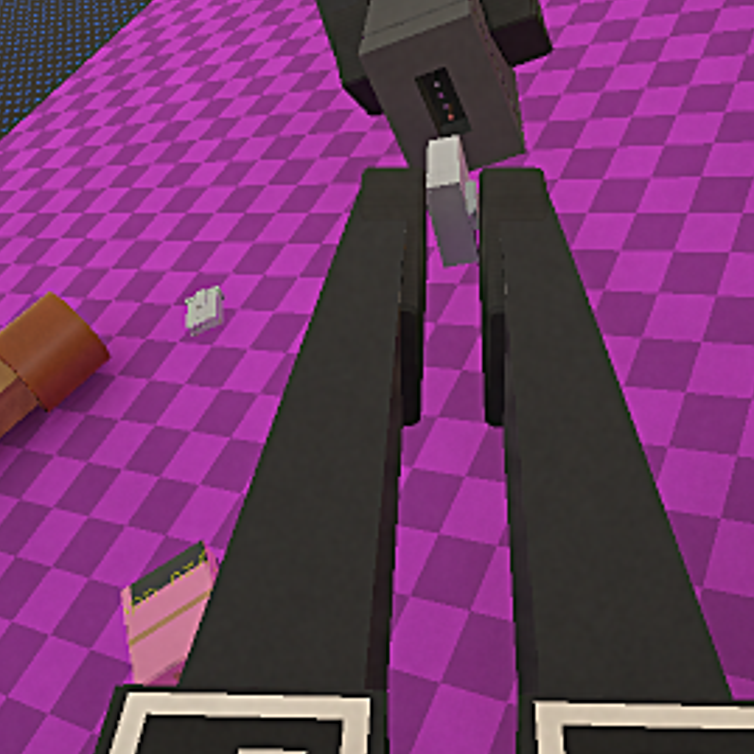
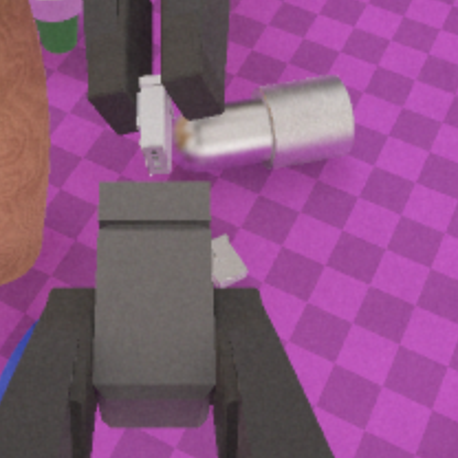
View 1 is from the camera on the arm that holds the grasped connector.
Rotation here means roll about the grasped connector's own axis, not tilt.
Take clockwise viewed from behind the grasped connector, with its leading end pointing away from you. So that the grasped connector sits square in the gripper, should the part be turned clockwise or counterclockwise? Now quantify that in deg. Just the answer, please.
13° clockwise
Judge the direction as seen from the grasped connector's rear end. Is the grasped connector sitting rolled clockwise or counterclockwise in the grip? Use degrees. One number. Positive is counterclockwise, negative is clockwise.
13
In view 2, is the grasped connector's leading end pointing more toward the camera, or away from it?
toward
